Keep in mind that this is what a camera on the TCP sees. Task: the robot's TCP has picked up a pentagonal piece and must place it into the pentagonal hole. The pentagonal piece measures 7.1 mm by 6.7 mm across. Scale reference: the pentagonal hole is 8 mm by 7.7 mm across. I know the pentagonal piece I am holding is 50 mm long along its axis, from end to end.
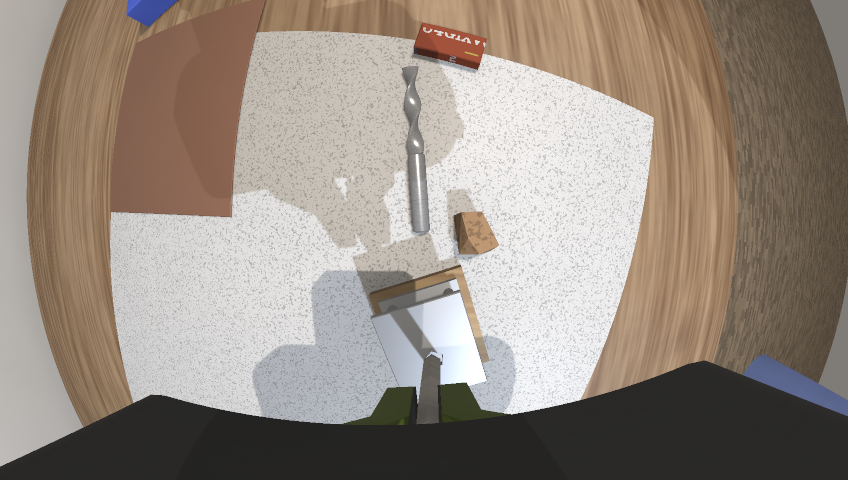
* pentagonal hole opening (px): (434, 359)
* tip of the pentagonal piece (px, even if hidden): (432, 361)
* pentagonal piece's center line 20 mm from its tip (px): (430, 383)
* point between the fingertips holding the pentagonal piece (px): (428, 406)
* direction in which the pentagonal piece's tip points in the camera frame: [0.05, -0.03, 1.00]
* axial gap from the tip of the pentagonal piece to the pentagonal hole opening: 1.4 mm
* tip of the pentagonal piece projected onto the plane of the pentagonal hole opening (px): (432, 359)
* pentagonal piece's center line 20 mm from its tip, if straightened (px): (432, 386)

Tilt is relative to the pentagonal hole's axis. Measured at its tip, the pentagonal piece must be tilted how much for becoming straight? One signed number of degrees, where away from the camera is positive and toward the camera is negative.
-5°

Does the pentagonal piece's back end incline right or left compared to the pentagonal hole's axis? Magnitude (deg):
2° left

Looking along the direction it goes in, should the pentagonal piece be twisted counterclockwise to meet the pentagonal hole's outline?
Yes.
